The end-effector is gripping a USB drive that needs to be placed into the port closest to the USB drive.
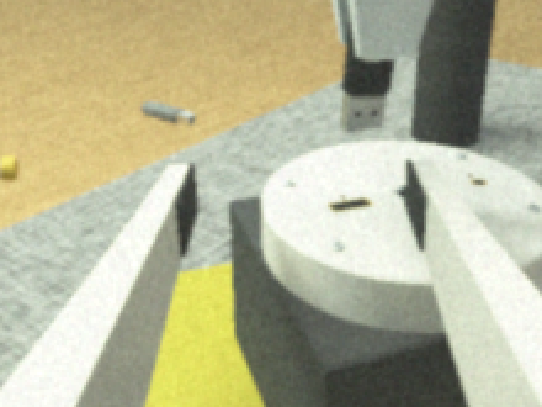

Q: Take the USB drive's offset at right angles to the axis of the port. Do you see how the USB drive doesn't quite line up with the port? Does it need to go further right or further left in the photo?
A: It needs to go further left.

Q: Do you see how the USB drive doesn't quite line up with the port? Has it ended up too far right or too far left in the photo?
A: It's ended up too far right.

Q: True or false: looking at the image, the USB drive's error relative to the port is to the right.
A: True

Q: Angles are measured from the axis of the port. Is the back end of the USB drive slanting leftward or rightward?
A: It slants rightward.
